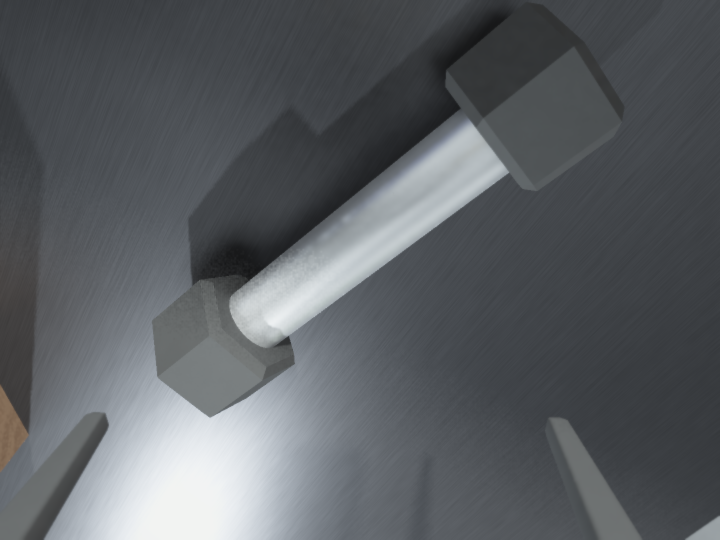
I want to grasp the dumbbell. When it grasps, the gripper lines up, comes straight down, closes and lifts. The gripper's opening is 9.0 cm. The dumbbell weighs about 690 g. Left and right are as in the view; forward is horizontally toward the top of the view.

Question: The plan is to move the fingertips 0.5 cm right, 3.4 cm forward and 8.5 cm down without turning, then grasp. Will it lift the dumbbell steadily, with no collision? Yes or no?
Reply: No

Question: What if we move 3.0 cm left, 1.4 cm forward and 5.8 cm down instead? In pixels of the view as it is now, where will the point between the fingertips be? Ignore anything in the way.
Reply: [237, 240]

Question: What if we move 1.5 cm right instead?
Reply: [396, 423]

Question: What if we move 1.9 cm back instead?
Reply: [325, 484]

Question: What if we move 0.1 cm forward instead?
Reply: [324, 419]

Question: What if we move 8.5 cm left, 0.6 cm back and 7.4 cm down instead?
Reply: [90, 270]

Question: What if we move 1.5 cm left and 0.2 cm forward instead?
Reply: [253, 414]

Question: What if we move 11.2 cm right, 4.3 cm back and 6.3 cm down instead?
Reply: [672, 391]

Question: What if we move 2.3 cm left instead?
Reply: [213, 420]
